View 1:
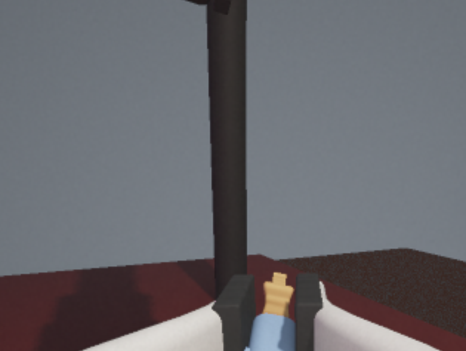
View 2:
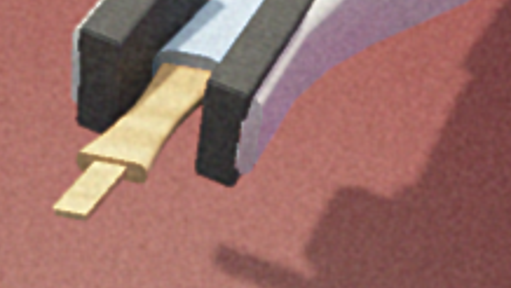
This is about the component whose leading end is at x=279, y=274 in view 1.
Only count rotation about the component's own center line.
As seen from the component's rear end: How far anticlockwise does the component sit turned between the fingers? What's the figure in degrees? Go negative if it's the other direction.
-14.1

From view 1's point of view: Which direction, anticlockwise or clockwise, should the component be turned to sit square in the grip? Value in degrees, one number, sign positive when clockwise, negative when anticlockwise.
-14.1

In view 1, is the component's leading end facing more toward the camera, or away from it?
Away

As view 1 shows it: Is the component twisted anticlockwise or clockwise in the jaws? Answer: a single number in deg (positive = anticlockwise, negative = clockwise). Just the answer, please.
-14.1
